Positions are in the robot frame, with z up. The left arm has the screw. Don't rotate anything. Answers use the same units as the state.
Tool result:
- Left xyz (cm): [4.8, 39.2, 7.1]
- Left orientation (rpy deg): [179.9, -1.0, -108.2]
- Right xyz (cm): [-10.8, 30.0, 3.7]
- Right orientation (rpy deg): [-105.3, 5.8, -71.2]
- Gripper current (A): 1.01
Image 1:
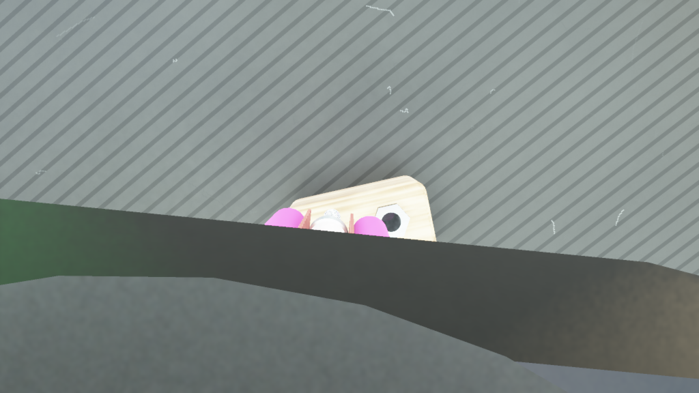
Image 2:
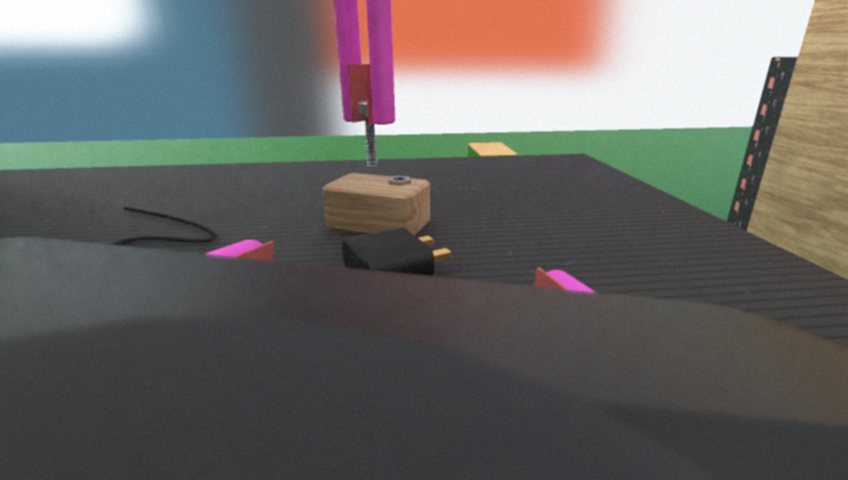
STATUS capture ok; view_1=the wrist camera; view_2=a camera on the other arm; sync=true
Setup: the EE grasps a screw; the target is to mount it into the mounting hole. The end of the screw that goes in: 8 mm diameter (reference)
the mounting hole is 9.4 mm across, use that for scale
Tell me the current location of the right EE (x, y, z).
[-10.8, 30.0, 3.7]
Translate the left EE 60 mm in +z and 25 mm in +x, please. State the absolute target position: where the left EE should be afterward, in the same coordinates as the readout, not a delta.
[7.3, 39.2, 13.1]
